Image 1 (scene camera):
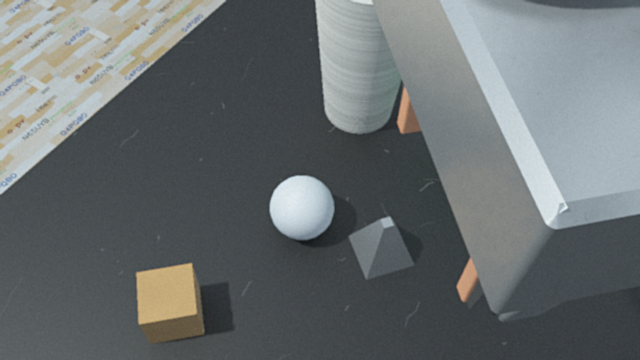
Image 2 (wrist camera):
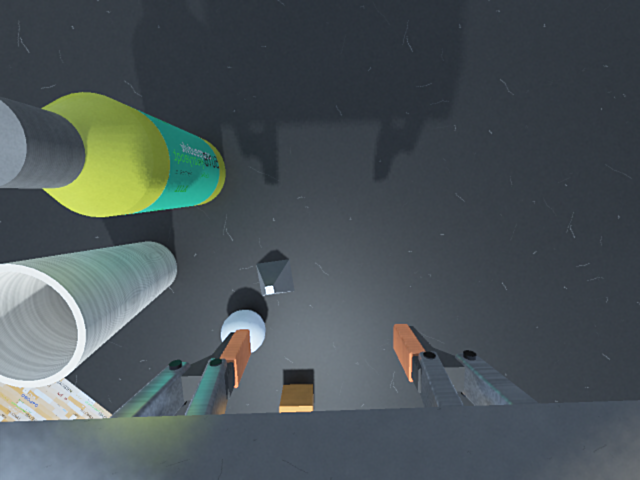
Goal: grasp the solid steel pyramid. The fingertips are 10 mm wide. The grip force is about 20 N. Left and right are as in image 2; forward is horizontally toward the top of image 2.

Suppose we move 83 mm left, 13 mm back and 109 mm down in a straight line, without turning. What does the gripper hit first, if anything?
The cup
